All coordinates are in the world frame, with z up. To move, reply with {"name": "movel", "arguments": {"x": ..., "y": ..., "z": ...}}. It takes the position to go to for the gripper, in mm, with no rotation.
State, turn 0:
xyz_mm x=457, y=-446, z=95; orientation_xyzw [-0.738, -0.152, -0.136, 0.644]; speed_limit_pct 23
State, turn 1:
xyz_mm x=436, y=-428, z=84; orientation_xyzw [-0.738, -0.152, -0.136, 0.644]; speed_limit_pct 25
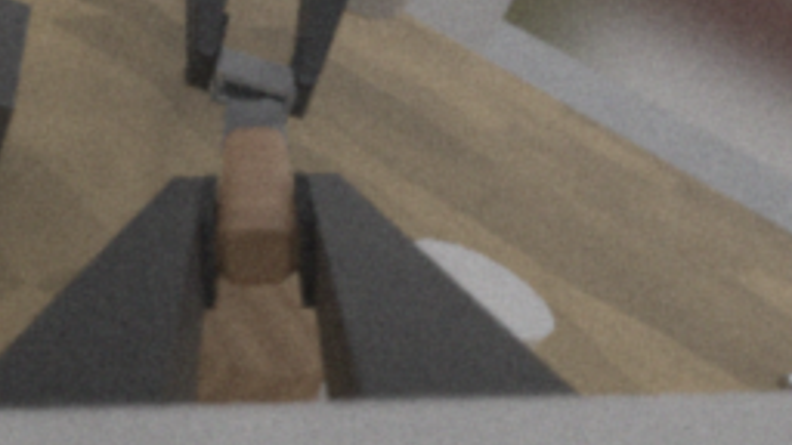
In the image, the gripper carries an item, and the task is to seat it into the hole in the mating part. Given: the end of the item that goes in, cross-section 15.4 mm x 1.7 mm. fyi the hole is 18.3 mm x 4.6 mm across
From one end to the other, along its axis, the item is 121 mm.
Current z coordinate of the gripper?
84
